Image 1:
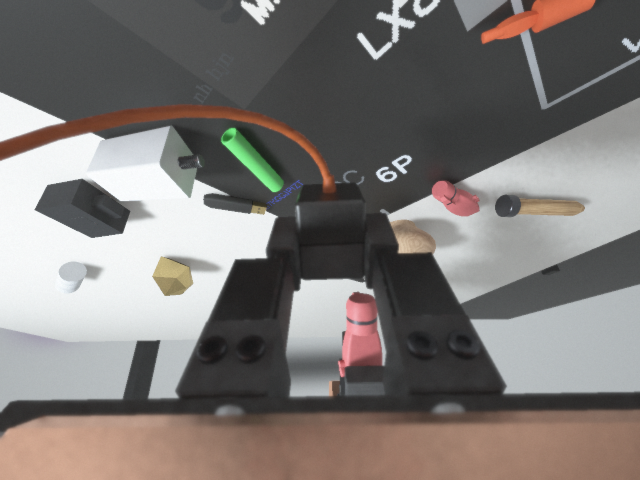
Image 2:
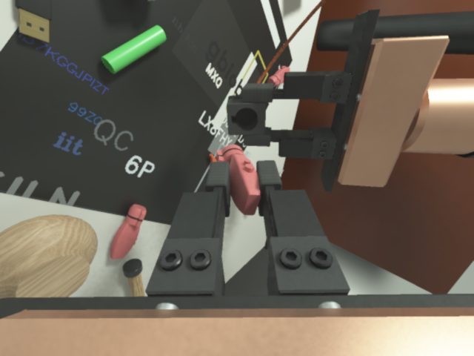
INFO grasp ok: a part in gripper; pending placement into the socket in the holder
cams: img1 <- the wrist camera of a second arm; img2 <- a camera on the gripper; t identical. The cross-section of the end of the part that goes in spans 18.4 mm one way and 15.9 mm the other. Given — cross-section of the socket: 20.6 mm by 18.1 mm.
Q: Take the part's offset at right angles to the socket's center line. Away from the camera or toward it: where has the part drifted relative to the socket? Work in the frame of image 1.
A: Away from it
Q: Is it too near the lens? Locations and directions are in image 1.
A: No
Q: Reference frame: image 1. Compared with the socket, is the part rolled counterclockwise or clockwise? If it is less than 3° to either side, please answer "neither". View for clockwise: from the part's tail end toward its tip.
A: clockwise
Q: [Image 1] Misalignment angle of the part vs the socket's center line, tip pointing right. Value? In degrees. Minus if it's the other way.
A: -1
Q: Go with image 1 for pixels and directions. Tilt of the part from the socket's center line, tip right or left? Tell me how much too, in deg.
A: 1° left
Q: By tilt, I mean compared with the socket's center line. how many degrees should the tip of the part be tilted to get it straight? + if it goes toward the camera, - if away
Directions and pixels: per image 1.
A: +12°
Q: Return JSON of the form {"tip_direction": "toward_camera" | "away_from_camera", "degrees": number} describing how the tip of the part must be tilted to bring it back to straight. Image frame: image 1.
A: {"tip_direction": "toward_camera", "degrees": 12}
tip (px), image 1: x=361, y=298
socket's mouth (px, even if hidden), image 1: x=332, y=261
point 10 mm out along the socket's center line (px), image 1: x=332, y=281
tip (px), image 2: x=230, y=153
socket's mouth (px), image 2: x=246, y=119
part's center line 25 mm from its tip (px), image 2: x=238, y=171
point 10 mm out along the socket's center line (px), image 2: x=246, y=124
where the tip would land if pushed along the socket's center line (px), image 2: x=232, y=137
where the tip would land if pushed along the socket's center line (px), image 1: x=362, y=248
